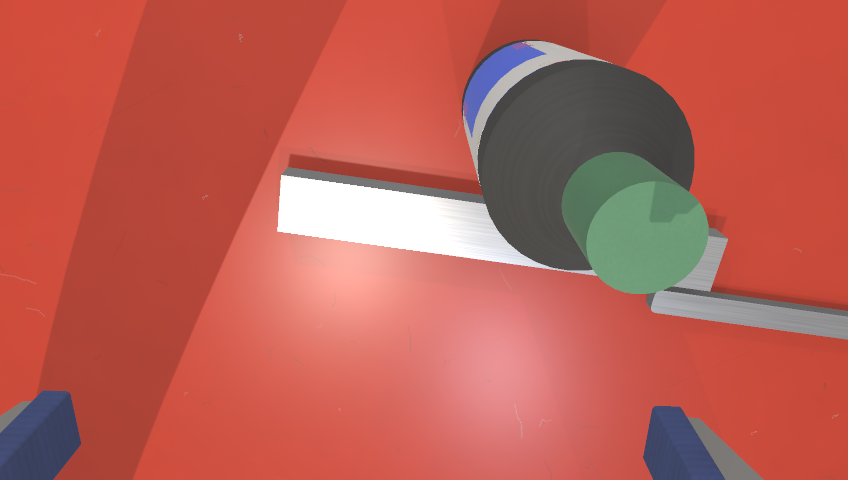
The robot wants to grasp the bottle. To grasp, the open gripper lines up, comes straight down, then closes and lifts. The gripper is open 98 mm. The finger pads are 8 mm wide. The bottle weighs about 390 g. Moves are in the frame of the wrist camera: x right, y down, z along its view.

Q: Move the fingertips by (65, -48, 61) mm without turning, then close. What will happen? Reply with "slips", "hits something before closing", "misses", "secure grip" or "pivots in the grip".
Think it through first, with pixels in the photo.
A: Open fingertips: (441, 174) and (803, 183)
Their height above the table: 165 mm
Way in: clear.
The fingers overlap it by 29 mm from their tips.
Width at the pads: 27 mm
Once gripped, the pads press on it about 10° from head-on.
Weight: about 390 g
Center of mass: (554, 137), 7 mm horizontally from the middle of where it's gripped
The pads can hold that.
Answer: secure grip
